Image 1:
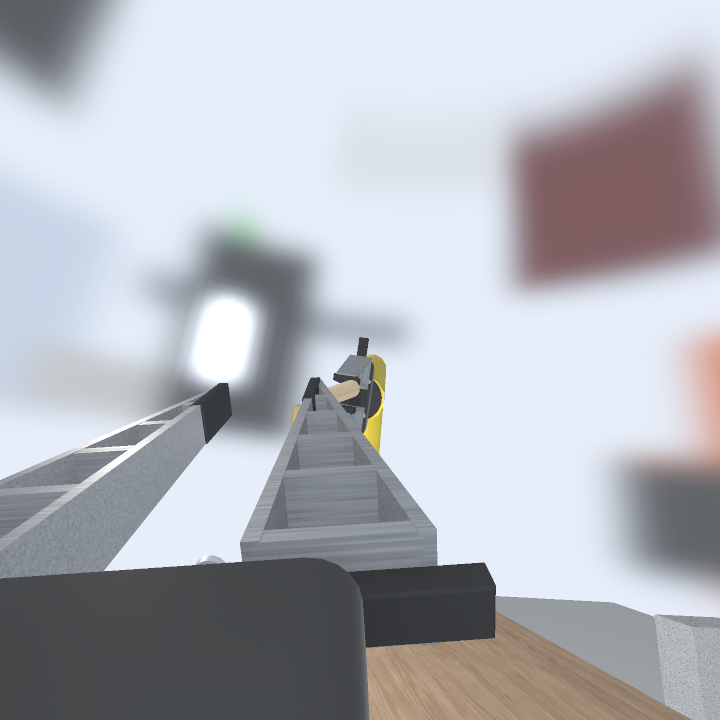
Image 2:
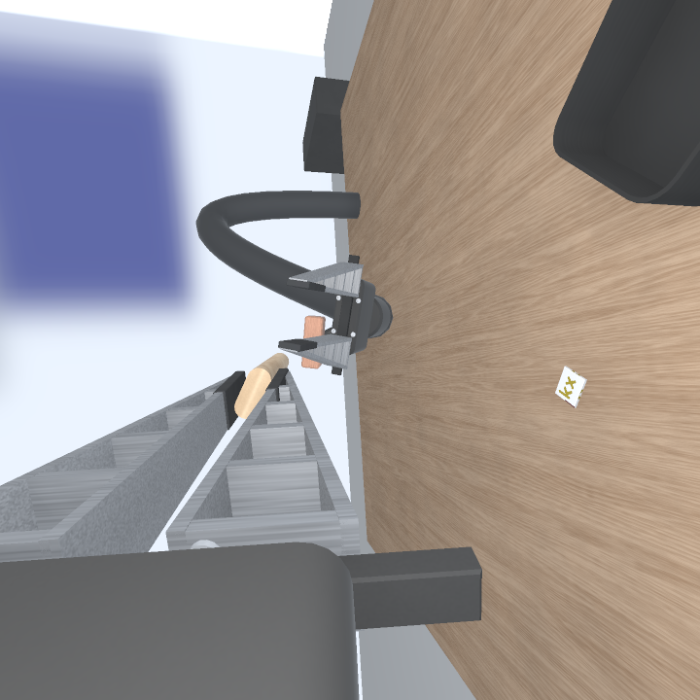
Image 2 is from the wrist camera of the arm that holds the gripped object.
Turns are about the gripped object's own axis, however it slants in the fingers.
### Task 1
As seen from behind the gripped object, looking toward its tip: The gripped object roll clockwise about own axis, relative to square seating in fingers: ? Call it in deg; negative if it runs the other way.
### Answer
28

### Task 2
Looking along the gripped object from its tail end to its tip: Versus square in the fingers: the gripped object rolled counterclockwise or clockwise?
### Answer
clockwise

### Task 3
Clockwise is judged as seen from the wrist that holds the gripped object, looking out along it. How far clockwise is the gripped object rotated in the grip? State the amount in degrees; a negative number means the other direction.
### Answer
28
